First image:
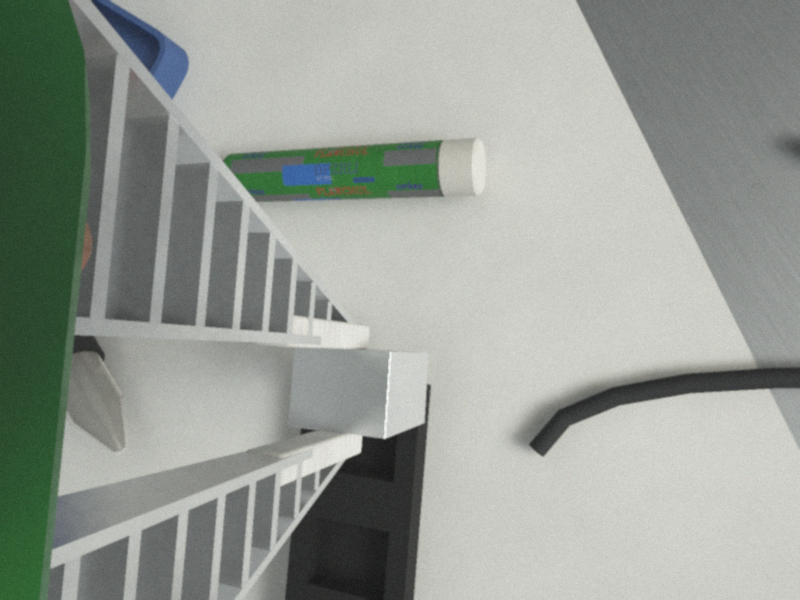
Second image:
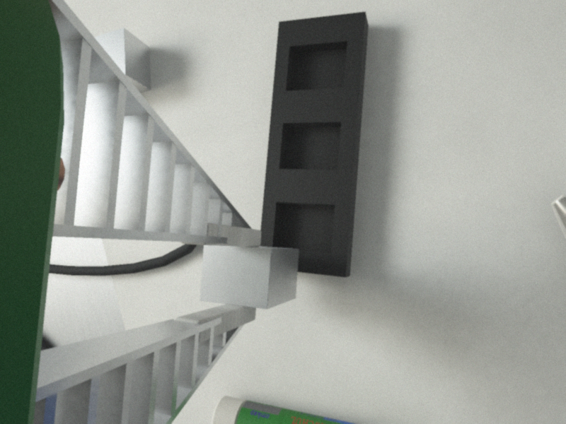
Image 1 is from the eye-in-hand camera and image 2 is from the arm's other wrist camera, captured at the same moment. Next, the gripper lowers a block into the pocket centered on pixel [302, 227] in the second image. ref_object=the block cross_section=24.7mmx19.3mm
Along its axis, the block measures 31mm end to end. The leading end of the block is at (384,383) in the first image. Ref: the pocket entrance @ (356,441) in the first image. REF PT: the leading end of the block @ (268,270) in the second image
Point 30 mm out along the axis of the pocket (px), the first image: (309,458)
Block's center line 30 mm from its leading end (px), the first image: (339,389)
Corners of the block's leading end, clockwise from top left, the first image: (347,347), (428,352), (424,422), (343,413)
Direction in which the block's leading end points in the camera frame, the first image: [0.33, 0.08, 0.94]
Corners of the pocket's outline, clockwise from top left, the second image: (276,201), (334,204), (331,254), (272,248)
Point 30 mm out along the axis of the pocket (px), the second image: (278,222)
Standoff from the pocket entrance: 8.3 mm
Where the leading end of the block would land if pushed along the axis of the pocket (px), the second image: (275,270)
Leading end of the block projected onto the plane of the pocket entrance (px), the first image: (394,382)

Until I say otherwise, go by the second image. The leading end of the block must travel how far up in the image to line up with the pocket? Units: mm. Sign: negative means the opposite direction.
+18.3

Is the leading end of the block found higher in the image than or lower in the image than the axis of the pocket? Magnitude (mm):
Lower, 18.3 mm

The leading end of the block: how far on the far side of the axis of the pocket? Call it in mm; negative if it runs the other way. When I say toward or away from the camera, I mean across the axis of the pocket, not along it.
+11.7

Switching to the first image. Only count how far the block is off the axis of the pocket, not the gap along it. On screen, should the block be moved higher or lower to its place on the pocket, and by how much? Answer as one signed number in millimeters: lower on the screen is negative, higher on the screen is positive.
-14.1 mm

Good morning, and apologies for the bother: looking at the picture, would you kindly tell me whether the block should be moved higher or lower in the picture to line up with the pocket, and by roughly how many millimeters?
Lower, by 14.1 mm
